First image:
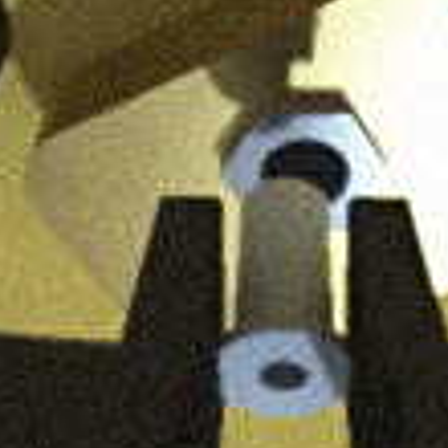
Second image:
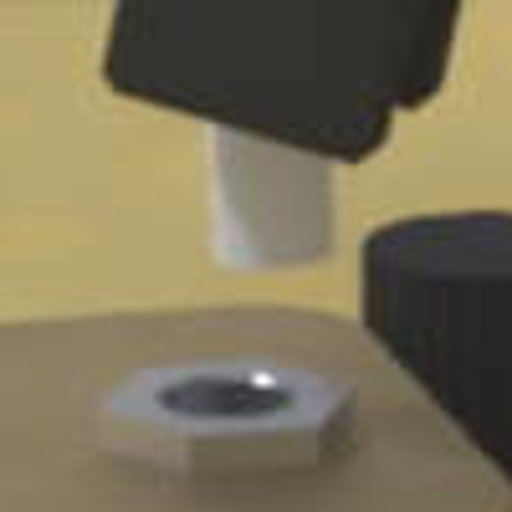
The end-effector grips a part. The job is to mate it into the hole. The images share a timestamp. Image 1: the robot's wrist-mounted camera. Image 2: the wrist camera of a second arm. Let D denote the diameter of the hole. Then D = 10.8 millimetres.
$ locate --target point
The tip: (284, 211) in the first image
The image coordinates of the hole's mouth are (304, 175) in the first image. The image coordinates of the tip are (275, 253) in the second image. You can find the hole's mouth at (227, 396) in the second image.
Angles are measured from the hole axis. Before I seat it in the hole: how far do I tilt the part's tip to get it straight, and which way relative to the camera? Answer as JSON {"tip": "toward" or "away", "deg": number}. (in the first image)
{"tip": "away", "deg": 2.8}
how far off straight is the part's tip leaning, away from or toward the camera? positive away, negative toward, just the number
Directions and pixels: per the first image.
-2.8°
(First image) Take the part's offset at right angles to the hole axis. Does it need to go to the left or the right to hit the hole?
right
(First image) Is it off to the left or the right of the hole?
left
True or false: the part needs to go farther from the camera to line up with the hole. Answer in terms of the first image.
True
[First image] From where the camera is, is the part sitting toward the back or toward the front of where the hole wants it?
front
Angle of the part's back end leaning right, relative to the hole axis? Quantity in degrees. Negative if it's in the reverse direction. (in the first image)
-0.3
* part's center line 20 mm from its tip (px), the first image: (283, 341)
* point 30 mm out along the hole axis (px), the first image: (309, 348)
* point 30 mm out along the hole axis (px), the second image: (226, 27)
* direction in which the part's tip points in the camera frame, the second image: [0.05, 1.00, 0.03]
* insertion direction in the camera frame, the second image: [0.00, 1.00, 0.05]
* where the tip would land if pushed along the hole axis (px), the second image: (275, 390)
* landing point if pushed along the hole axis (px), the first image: (284, 154)
